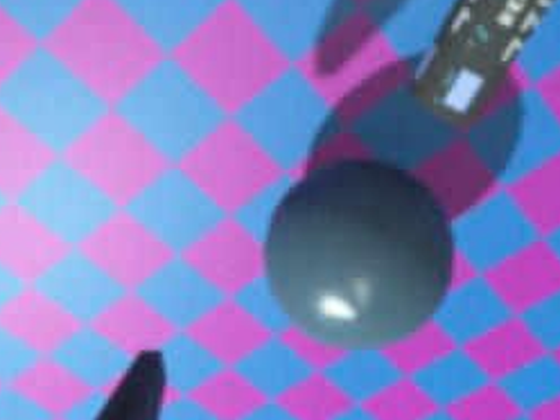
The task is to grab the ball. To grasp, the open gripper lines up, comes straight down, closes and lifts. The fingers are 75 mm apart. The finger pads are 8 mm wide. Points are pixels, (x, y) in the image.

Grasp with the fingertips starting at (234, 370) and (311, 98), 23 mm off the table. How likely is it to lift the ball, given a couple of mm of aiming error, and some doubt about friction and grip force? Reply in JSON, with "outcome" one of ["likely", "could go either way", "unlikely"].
{"outcome": "unlikely"}
